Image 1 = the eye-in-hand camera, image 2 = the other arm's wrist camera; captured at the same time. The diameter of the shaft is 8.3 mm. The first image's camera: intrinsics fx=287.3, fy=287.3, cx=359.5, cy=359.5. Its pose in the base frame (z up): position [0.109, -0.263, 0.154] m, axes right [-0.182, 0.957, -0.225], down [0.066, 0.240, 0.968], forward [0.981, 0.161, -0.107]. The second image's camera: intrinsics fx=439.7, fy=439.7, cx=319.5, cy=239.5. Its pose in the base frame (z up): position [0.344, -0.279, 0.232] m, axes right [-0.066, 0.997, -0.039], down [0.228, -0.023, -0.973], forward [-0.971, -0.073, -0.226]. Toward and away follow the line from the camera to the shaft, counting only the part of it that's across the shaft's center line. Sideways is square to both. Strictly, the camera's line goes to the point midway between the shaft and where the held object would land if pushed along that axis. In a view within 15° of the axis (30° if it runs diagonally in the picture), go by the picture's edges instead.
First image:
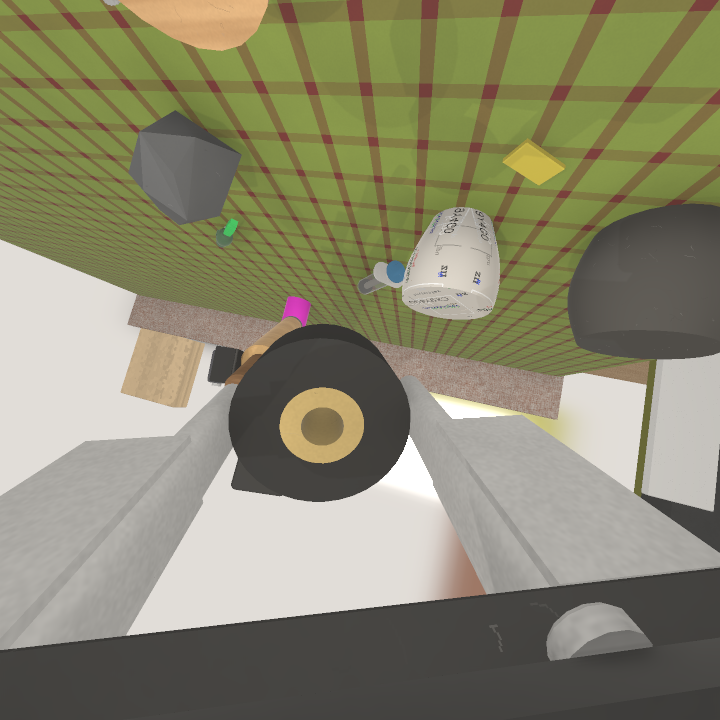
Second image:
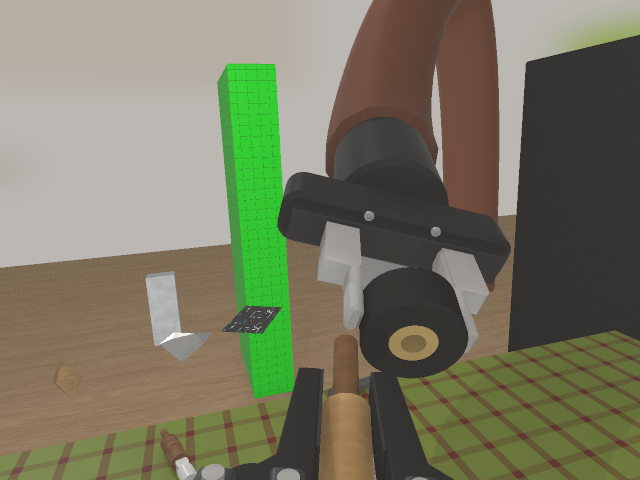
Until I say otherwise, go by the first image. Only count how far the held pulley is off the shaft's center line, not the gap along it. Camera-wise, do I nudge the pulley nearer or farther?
farther
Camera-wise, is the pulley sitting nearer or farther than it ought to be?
nearer
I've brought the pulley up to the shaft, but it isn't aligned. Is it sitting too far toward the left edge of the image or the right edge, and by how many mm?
The right edge, 22.9 mm
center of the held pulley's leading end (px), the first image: [324, 391]
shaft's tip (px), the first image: [237, 388]
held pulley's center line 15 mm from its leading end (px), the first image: [323, 415]
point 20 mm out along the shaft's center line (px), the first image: [210, 420]
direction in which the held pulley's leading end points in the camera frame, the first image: [-0.10, -0.27, 0.96]
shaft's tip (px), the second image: [345, 340]
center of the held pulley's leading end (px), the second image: [413, 343]
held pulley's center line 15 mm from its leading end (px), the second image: [408, 315]
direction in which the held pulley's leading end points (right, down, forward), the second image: [-0.05, 0.54, -0.84]
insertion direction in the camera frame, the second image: [-0.05, 0.54, -0.84]
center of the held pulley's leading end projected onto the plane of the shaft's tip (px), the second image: [415, 354]
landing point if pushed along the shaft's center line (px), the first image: [324, 385]
